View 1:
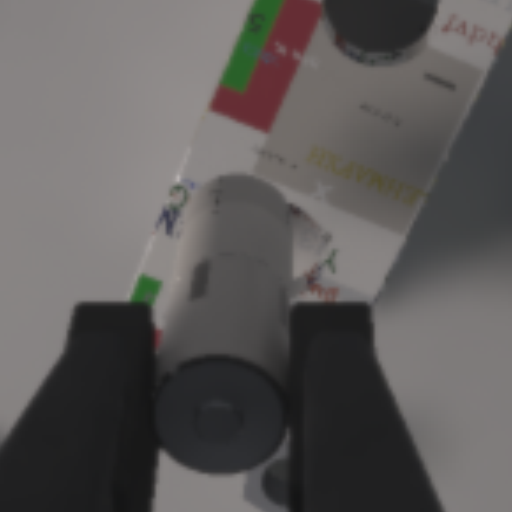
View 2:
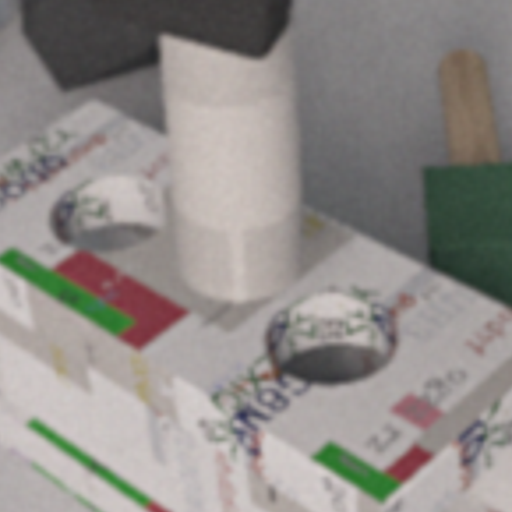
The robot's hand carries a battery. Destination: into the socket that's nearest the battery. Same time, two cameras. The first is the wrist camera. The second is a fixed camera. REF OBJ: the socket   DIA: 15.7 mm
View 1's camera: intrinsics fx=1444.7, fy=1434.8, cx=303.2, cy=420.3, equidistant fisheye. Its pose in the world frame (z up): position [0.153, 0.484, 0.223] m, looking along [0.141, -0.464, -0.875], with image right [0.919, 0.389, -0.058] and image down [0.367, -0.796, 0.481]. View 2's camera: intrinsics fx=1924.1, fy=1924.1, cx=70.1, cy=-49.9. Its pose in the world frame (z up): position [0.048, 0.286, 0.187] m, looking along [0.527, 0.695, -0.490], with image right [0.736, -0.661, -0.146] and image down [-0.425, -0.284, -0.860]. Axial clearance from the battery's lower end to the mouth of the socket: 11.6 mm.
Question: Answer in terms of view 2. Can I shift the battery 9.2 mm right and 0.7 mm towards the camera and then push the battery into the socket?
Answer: No. Tilt the battery's back end 3° left and 2° towards the camera, pivoting on its tip. Then make that move, and guide it straight in.
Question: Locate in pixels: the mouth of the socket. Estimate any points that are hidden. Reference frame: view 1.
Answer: (270, 251)
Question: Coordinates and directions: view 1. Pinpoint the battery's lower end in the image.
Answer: (238, 223)
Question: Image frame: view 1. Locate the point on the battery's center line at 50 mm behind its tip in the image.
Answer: (218, 418)
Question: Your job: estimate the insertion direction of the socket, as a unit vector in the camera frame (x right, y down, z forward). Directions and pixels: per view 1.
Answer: [0.06, -0.48, 0.87]
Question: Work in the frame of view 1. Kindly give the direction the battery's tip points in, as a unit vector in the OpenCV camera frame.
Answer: [0.00, -0.51, 0.86]
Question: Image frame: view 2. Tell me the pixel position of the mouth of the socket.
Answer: (331, 338)
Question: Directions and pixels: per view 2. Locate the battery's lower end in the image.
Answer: (240, 264)
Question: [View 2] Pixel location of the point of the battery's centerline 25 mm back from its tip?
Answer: (230, 75)
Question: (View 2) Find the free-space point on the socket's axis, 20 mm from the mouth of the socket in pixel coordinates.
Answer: (317, 200)
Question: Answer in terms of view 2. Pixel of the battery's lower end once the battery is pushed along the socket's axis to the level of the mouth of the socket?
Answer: (251, 342)
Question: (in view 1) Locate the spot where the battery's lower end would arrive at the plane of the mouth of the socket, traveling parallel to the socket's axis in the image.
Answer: (246, 193)
